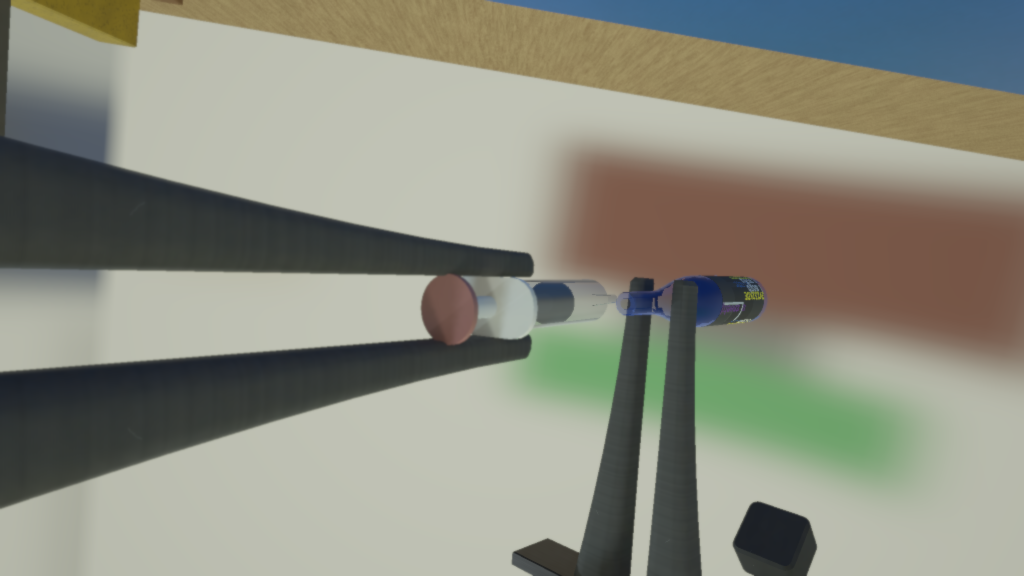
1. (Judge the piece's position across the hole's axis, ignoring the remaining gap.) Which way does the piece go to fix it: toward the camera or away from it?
Toward the camera, 0.6 mm.
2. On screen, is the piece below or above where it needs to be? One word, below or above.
above
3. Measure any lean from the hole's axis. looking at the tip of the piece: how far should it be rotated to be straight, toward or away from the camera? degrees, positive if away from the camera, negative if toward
-8°
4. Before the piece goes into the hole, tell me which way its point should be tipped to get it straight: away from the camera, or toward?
Toward
